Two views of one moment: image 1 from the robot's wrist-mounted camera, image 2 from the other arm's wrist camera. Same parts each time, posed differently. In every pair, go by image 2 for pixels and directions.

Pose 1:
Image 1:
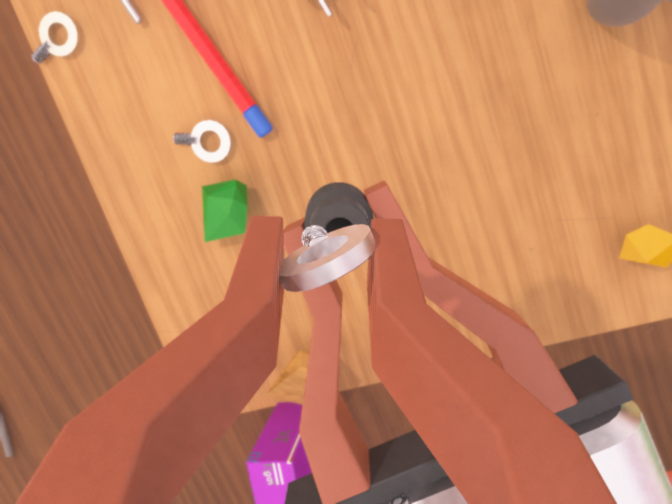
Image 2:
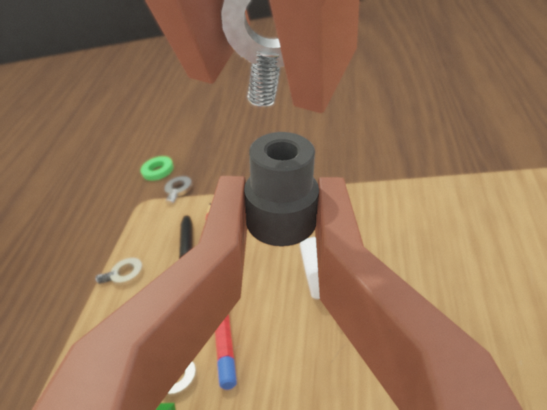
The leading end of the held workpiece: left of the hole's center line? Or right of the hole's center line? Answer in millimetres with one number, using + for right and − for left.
-4.6

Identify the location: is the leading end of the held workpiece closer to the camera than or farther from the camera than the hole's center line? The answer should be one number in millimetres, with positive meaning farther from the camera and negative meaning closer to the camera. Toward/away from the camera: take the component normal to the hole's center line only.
3.7
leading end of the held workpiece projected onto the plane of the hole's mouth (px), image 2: [261, 140]

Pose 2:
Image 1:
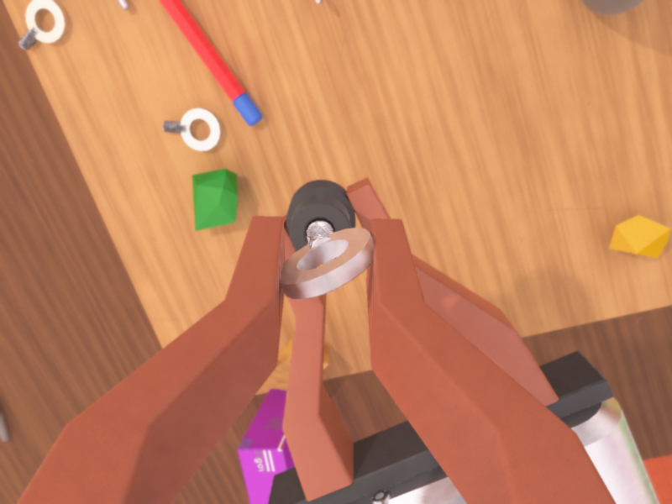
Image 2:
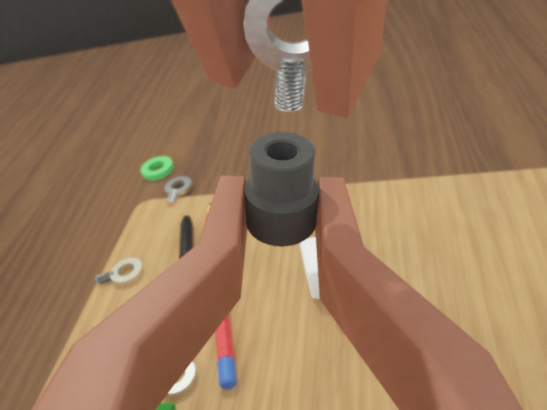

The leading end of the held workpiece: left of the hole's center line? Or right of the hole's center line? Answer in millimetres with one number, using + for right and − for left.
1.2

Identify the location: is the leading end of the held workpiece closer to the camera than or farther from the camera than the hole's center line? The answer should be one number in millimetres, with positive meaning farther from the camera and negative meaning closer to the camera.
2.3
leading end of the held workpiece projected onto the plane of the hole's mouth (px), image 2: [287, 143]

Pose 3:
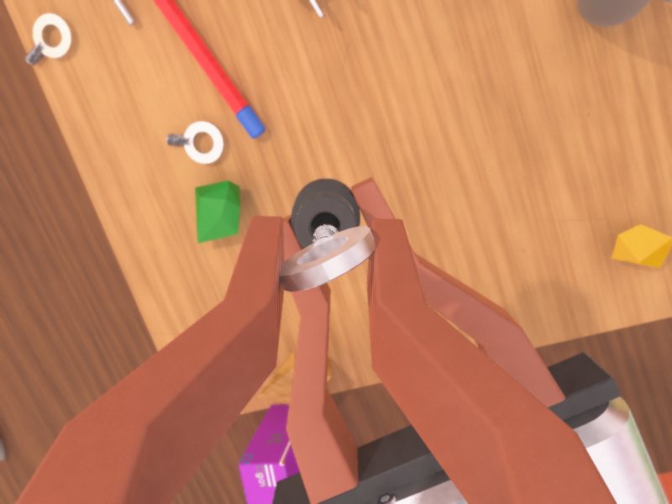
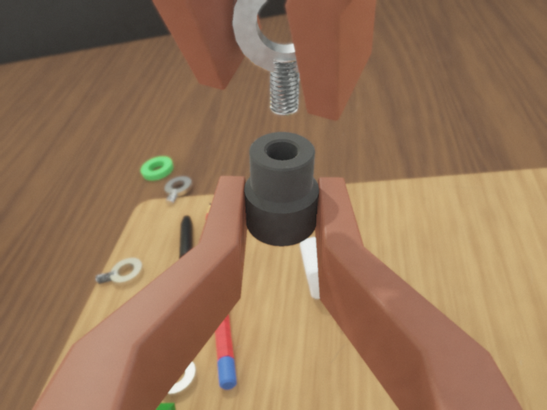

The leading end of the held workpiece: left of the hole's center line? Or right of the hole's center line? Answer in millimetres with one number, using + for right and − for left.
0.3

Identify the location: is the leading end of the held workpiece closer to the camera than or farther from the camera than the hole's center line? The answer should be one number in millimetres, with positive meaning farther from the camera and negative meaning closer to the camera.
-0.2
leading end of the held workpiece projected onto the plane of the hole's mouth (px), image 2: [283, 149]

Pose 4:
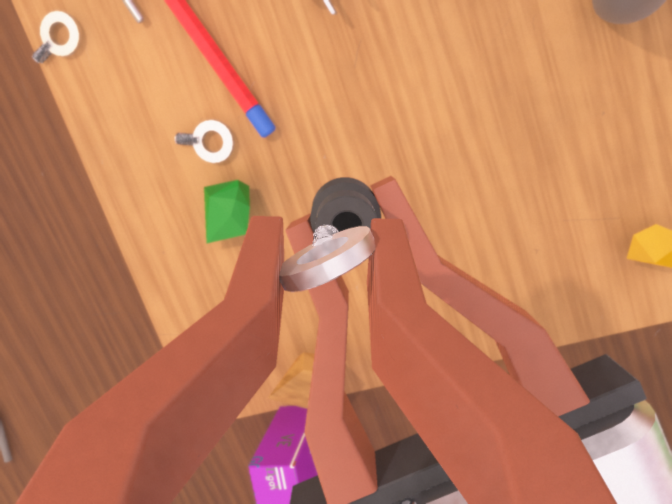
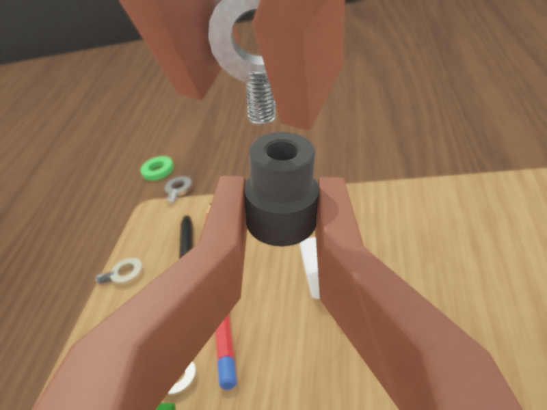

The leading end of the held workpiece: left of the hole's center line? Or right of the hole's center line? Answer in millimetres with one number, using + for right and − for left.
-4.5

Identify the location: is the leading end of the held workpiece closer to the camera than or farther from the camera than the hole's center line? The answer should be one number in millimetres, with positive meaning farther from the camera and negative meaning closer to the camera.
1.4
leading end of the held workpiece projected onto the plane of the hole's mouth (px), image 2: [262, 145]

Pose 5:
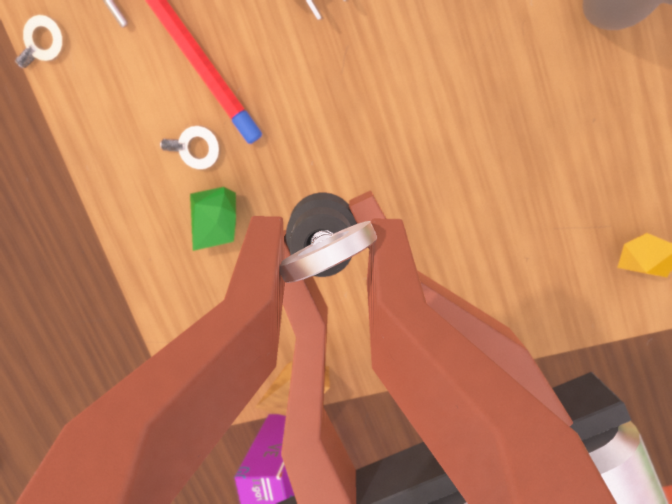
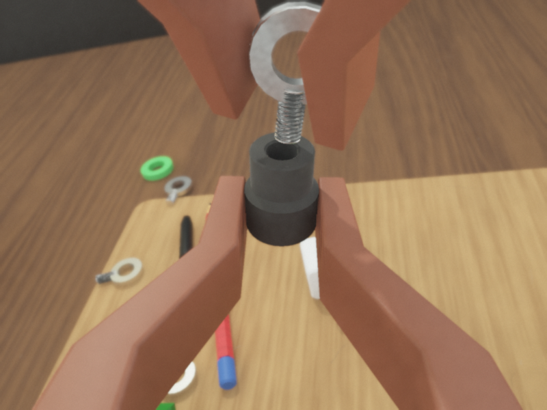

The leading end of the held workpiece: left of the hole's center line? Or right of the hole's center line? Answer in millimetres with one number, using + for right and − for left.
1.1

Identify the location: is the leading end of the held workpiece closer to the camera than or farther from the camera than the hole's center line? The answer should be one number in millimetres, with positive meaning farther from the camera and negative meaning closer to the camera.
0.9
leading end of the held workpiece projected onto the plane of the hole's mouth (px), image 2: [287, 147]
